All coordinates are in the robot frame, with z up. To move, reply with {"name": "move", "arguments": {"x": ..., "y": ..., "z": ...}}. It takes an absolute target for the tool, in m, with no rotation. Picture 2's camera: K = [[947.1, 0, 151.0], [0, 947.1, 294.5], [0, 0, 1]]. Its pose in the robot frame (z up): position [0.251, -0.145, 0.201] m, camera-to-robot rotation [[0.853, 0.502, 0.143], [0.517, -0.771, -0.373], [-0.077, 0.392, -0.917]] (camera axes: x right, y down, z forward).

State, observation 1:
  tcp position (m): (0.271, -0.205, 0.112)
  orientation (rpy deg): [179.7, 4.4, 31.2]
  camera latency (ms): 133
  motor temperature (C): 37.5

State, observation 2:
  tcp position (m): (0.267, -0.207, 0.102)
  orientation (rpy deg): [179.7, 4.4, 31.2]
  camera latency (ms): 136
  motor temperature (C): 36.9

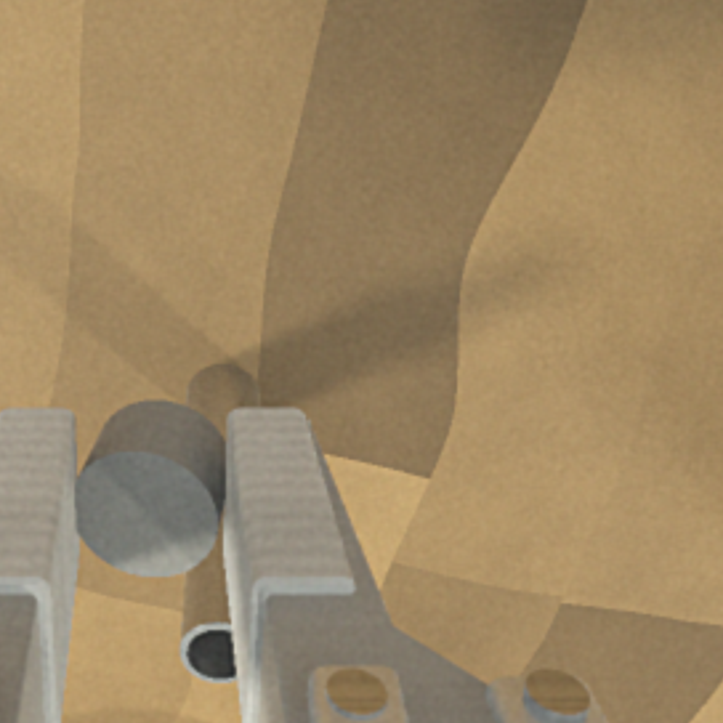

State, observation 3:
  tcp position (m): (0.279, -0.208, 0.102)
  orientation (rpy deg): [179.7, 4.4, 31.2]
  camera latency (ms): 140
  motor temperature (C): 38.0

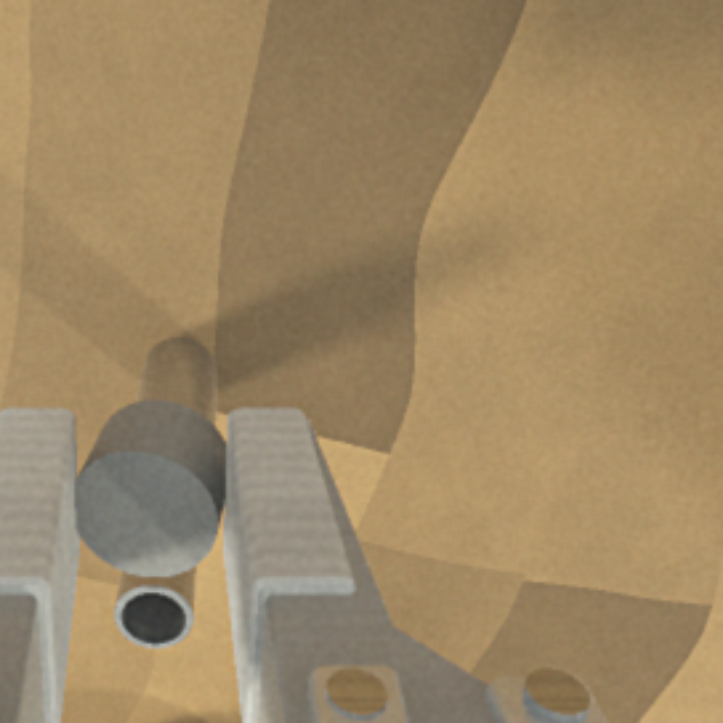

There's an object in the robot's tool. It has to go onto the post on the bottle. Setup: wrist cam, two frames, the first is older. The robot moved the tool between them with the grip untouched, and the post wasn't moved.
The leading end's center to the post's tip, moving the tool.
{"name": "move", "arguments": {"x": 0.297, "y": -0.241, "z": 0.089}}
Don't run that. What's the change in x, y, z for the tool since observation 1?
(0.008, -0.003, -0.010)
